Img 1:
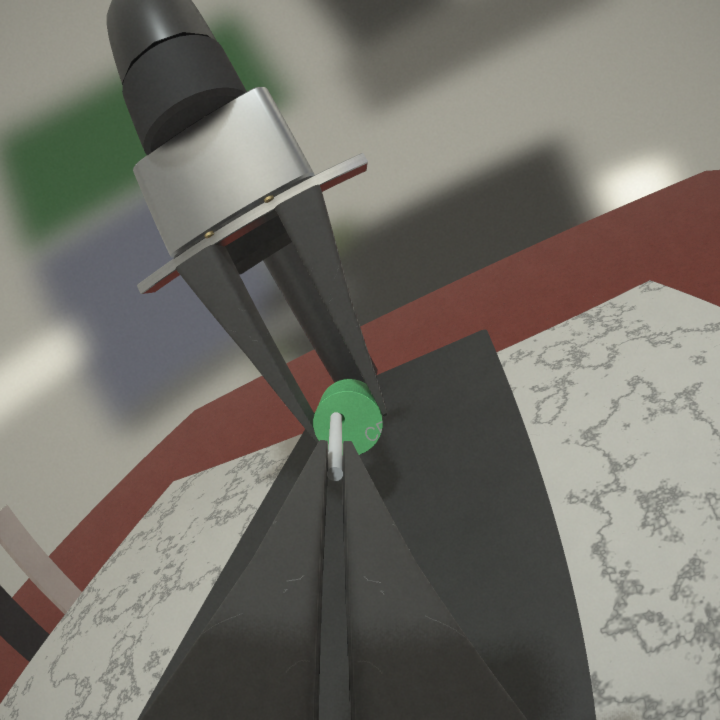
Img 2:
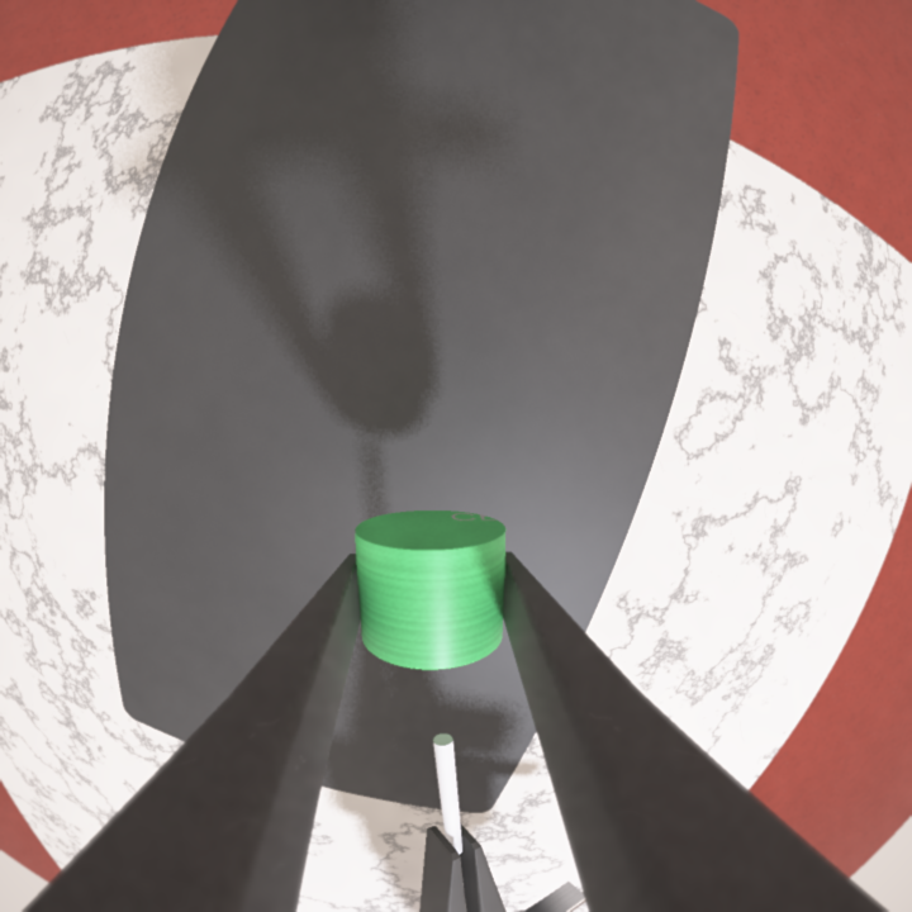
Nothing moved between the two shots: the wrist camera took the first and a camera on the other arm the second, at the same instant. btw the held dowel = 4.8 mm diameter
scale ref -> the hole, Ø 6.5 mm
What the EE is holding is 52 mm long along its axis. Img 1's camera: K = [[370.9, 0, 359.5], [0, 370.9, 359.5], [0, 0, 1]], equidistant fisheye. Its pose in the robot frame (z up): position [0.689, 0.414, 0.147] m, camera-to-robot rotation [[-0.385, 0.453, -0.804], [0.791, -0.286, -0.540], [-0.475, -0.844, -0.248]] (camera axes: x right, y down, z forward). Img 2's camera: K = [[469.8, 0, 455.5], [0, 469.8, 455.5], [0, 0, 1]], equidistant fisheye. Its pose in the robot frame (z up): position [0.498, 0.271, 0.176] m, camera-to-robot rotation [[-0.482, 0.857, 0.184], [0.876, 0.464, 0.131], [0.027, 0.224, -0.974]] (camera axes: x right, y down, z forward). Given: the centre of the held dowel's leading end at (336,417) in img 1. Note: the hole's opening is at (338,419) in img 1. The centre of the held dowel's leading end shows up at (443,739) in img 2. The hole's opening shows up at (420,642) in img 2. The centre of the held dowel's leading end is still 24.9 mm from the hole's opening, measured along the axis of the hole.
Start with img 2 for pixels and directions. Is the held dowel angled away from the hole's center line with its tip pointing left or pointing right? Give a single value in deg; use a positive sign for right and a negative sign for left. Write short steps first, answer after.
Tip at (443,739)
50 mm back along its center line: (454,846)
If it were straight, that would be at (445,850)
The difference has a component of 9.2 px right
At about 3.28 px/mm, that's 9.2 / 3.28 = 2.8 mm
Its rear end leans asin(2.8 / 50) = 3° that way, so its tip points left
Answer: -3
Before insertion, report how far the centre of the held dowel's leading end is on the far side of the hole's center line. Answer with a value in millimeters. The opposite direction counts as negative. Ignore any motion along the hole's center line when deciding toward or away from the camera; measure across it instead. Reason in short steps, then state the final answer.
Img 2: tip at (443,739), hole at (420,642)
Img 1: tip at (336,417), hole at (338,419)
Let g be the gap along the axis, d the offset away from img 2's camera, and s the offset to the right in img 2
s ≈ 4.8 mm
In img 2 it looks 25.7 mm out along the axis: 0.87 g - 0.49 d + 0.01 s = 25.7
In img 1 it looks -0.5 mm out along the axis: 0.33 g + 0.74 d - 0.59 s = -0.5
Solving: g = 25.0 mm, d = -8.0 mm
Answer: -8.0
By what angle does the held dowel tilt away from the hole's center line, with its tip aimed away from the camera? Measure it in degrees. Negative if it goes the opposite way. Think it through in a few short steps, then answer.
Tip at (443,739)
50 mm back along its center line: (454,846)
If it were straight, that would be at (445,850)
The difference has a component of 4.2 px away from the camera
At about 2.37 px/mm, that's 4.2 / 2.37 = 1.8 mm
Its rear end leans asin(1.8 / 50) = 2° that way, so its tip points towards the camera
Answer: -2
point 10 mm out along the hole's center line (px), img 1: (337,425)
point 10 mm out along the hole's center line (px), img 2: (421,676)
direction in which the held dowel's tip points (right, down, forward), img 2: [-0.05, -0.99, -0.15]
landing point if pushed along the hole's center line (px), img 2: (441,658)
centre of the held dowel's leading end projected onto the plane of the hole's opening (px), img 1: (339,401)
